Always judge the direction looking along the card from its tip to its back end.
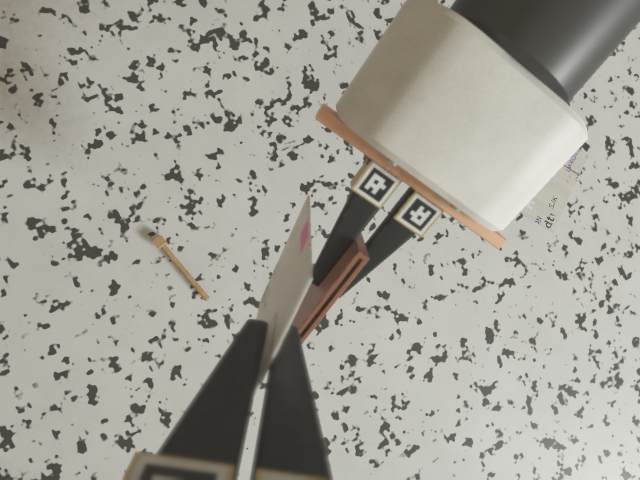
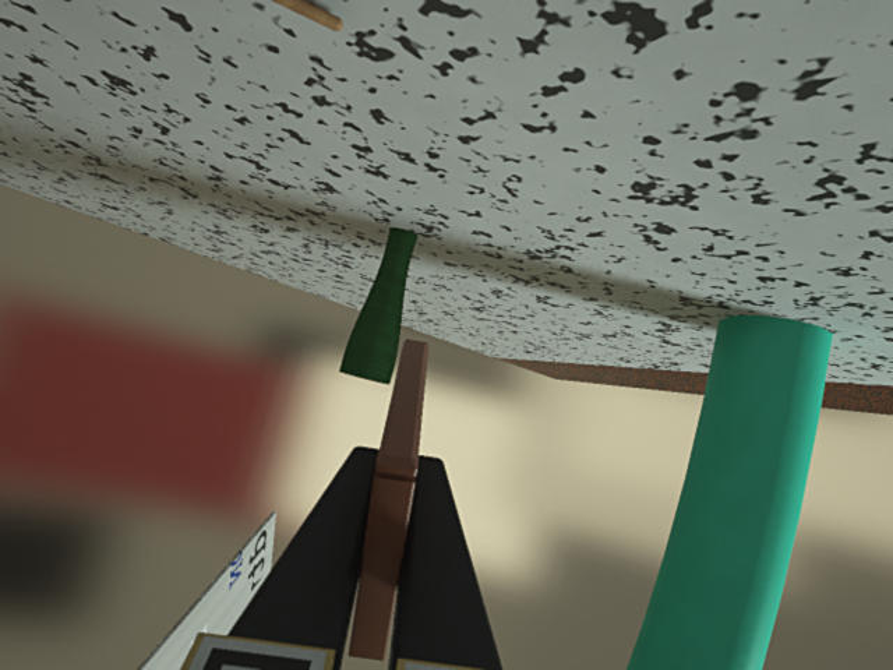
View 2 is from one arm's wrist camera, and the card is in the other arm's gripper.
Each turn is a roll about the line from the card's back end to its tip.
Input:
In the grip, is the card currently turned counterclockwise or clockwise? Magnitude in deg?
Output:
counterclockwise, 13 degrees
